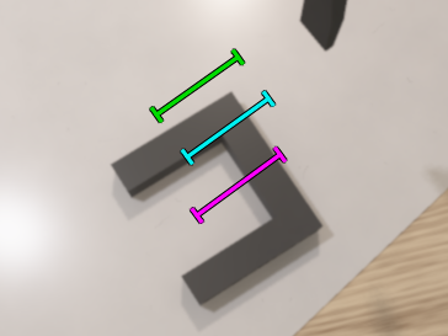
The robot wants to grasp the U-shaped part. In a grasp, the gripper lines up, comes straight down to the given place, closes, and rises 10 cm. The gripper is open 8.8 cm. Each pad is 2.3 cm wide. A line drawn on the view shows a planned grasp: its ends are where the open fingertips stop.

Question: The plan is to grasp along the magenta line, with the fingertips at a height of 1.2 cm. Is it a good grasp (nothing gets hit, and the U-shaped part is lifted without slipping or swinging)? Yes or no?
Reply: Yes
